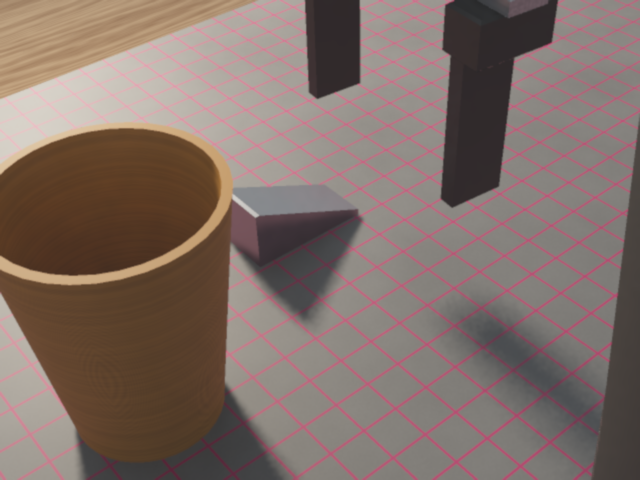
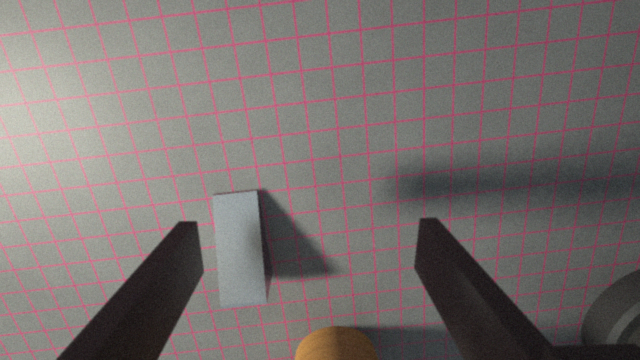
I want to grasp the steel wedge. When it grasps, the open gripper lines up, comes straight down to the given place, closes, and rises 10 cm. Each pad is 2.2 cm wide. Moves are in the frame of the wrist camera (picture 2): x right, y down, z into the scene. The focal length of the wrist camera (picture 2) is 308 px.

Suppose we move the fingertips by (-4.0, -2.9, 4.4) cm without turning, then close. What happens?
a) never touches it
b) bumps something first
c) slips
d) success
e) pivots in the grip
a

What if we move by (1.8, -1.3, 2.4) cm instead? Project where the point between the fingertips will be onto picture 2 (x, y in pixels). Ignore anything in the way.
(350, 205)

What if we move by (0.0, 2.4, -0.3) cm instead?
(309, 311)

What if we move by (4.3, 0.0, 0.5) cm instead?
(419, 242)

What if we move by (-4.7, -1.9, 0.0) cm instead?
(187, 194)

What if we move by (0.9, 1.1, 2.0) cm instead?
(330, 260)

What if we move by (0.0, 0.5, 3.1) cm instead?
(312, 242)
